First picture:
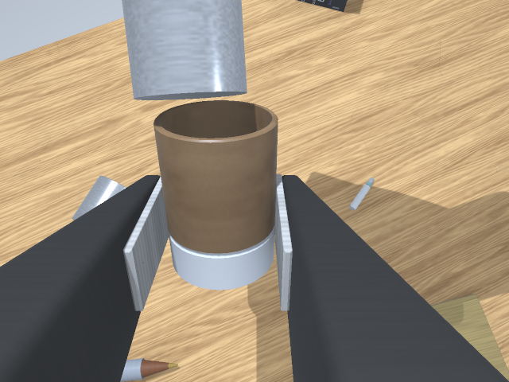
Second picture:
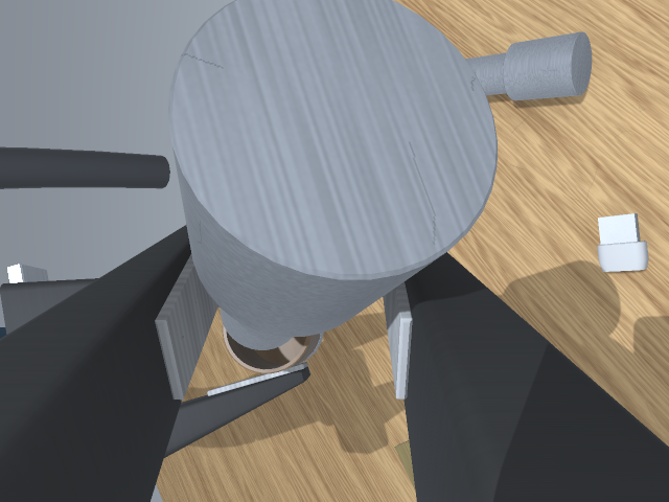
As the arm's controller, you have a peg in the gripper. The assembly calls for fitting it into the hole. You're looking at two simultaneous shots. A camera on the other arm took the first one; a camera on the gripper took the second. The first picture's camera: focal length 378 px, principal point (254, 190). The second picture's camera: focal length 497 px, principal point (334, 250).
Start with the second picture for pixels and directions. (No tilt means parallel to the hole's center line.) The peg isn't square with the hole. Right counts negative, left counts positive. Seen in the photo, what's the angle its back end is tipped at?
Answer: -16°
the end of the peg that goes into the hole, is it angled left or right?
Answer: left
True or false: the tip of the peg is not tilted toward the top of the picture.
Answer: True
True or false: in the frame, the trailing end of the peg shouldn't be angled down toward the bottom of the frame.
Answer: False
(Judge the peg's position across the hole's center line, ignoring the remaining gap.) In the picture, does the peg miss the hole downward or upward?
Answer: It misses upward in the picture.
